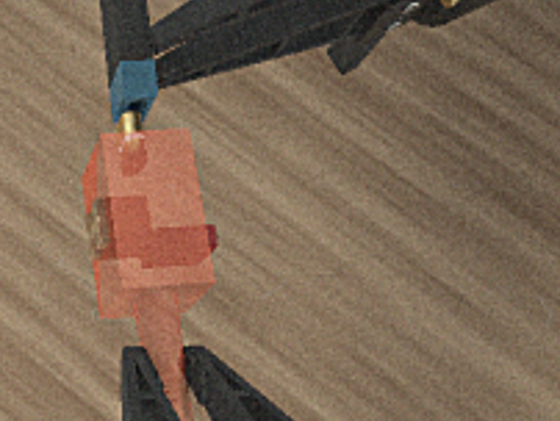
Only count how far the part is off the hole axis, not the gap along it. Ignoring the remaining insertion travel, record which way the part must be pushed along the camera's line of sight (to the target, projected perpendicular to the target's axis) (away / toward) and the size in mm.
Away, 8 mm
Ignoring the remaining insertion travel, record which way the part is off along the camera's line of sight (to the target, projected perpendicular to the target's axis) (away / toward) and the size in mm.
Toward, 8 mm
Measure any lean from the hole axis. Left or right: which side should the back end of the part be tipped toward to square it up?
Left
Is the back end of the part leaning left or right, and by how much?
Right, 2.0°
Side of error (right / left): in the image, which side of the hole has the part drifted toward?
Left
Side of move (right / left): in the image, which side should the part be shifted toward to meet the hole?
Right
